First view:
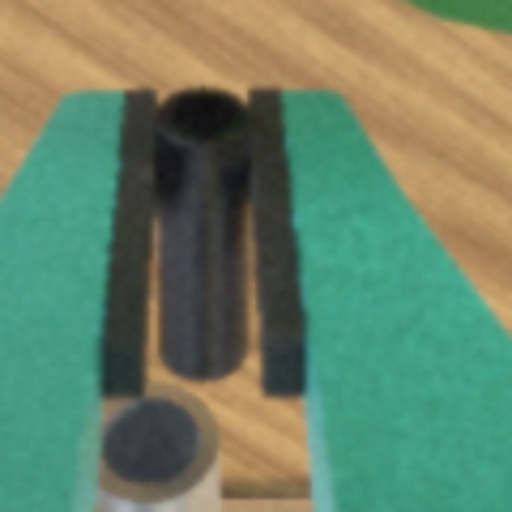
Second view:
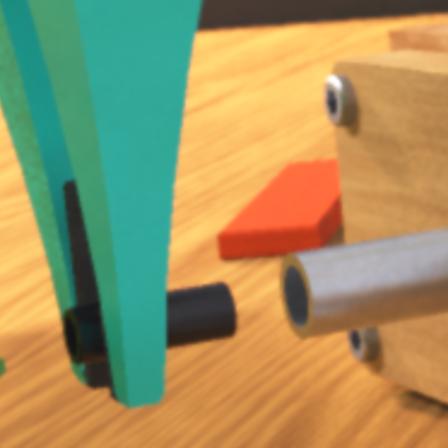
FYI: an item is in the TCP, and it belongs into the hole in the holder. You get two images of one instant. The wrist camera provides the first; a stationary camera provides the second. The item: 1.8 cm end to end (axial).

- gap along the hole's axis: 6.9 mm
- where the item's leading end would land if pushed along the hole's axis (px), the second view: [284, 299]
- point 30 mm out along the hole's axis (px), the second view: [31, 342]
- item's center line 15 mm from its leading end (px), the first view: [202, 150]

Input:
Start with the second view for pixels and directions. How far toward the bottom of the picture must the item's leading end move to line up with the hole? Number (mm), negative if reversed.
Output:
-0.1
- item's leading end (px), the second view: [226, 309]
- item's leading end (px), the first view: [203, 344]
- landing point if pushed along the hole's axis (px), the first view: [203, 428]
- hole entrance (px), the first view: [150, 439]
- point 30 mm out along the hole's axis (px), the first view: [144, 46]
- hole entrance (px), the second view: [296, 296]

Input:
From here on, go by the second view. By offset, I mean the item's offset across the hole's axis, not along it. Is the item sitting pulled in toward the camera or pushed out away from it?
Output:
Pushed out away from the camera, 3.8 mm.

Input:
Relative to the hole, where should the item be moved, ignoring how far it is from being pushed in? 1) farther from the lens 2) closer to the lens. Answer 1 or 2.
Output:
2

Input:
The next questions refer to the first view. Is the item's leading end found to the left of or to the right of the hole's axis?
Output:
right
